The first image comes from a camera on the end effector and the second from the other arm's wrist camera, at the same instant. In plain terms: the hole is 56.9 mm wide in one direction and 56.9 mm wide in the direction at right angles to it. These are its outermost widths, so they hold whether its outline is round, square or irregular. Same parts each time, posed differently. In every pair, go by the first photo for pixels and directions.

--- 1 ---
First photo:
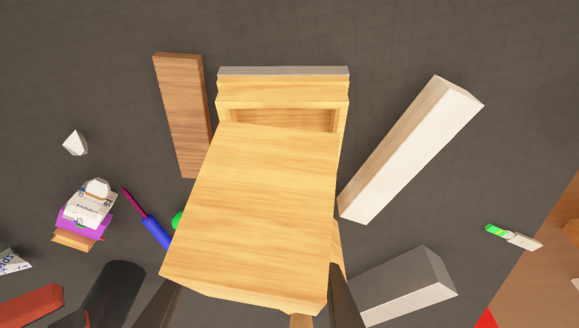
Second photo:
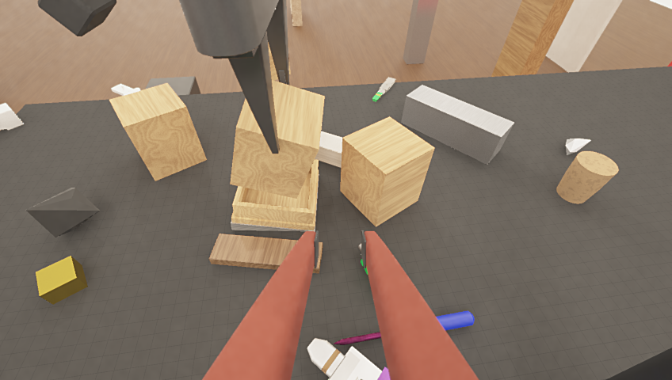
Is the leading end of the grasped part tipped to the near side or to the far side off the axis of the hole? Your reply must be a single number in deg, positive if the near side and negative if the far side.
11

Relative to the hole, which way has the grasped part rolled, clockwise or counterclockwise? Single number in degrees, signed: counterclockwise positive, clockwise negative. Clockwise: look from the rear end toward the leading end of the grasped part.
0

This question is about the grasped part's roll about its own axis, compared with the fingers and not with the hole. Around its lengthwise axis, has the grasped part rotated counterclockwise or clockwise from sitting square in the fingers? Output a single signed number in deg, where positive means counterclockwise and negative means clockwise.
1

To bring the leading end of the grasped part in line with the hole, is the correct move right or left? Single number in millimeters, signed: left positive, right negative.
-0.8
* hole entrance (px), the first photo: [283, 150]
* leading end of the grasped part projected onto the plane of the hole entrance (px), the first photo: [282, 139]
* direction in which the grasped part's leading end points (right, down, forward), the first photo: [0.16, -0.83, 0.53]

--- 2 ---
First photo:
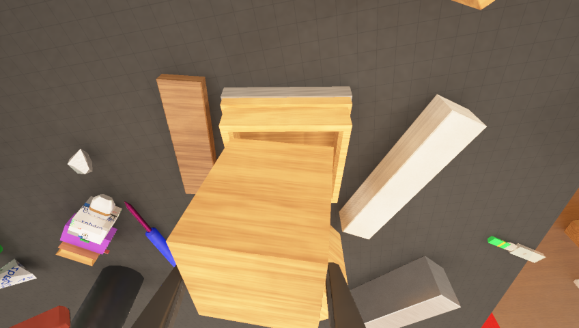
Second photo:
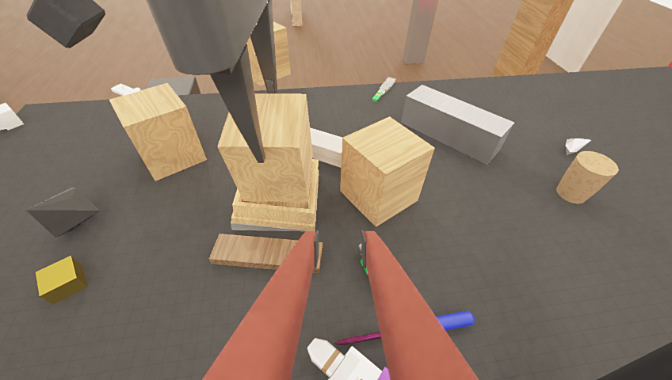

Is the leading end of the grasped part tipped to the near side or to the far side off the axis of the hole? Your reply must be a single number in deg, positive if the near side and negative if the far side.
-9

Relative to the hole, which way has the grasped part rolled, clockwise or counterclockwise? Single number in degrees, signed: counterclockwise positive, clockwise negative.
0

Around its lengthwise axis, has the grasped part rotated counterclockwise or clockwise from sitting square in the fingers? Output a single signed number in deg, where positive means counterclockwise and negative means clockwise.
-1

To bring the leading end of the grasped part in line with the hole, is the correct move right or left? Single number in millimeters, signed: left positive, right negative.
-2.6
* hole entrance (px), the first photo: [286, 170]
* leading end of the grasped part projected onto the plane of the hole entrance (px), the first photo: [282, 170]
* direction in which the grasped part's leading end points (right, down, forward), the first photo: [0.16, -0.60, 0.79]

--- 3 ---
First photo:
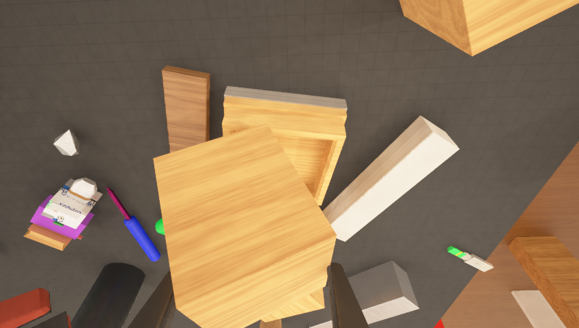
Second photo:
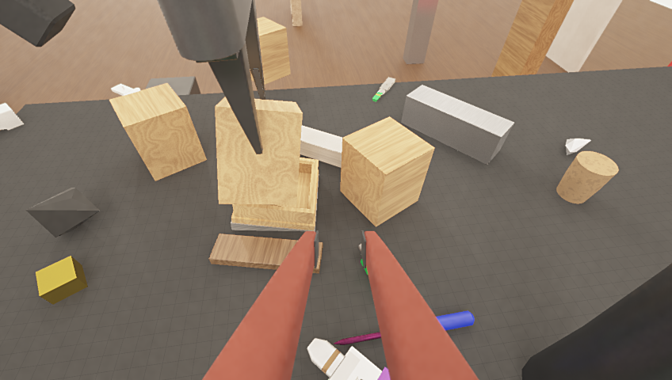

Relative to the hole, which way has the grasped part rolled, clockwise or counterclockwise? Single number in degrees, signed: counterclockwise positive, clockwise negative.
9

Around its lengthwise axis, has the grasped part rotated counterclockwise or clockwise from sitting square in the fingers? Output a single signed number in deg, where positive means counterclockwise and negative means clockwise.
1

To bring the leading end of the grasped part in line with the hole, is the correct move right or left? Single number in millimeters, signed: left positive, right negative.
-31.4
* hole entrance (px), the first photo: [279, 170]
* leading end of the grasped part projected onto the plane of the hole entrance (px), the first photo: [230, 152]
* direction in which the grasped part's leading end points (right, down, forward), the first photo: [-0.41, -0.67, 0.61]

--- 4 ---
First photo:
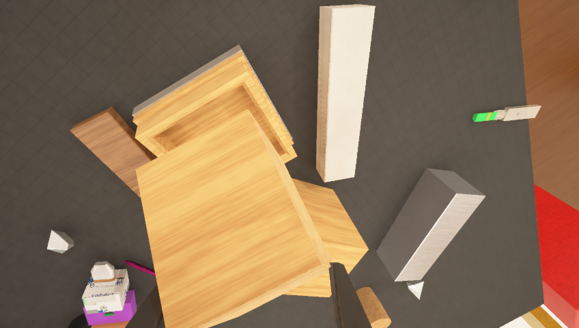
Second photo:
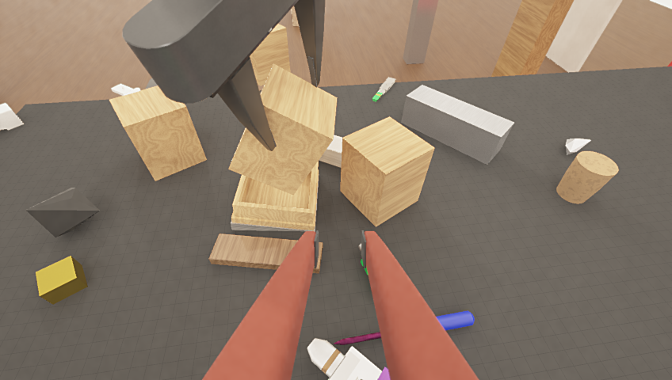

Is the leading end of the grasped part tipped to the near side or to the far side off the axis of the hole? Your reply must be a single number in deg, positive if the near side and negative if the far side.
19

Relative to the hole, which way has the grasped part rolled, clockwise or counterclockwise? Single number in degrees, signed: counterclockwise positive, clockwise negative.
-2

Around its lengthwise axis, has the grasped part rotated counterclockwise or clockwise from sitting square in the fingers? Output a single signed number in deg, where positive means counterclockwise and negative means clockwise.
14

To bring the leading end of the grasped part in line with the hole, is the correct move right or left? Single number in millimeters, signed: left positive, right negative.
-4.5
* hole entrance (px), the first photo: [226, 148]
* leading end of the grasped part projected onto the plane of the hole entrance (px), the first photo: [216, 137]
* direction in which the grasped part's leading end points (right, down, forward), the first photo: [-0.40, -0.80, 0.43]

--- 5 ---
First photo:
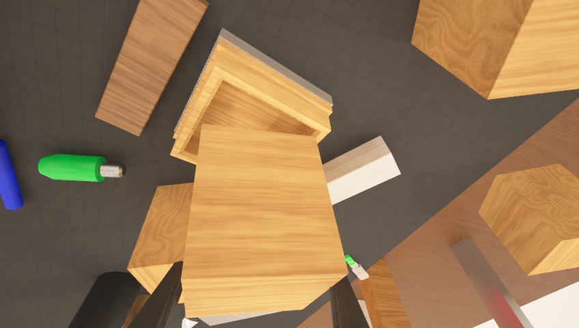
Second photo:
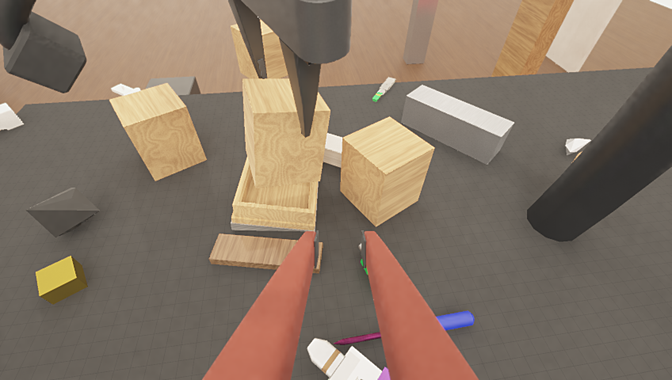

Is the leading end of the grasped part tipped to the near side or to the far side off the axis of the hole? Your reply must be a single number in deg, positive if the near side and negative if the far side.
2

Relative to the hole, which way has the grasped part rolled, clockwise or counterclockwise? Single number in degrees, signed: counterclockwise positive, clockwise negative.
20

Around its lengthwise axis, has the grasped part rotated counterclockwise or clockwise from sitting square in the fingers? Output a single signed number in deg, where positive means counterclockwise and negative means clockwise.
-16

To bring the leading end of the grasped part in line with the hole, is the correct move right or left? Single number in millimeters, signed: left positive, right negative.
4.4
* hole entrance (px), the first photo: [247, 143]
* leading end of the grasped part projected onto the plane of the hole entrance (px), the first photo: [254, 147]
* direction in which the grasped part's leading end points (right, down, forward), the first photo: [-0.11, -0.77, 0.62]
